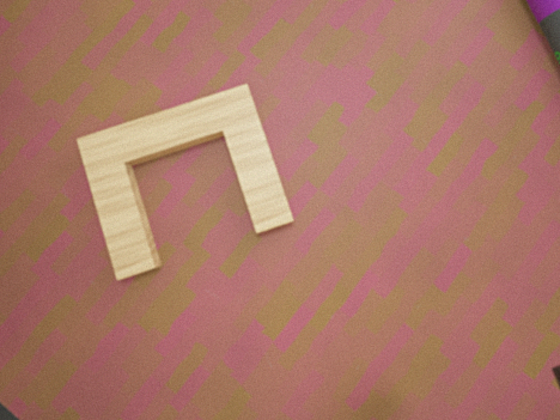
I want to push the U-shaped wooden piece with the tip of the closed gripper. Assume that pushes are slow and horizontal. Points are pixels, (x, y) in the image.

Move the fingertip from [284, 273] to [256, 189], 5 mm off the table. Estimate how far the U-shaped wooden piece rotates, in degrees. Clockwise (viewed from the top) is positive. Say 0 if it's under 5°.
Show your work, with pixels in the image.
In the image, it goes mostly up.
The center of mass is at [182, 167].
The push's line passes right of the center of mass.
Pushing up, right of the center of mass, turns it counterclockwise.
Answer: -14
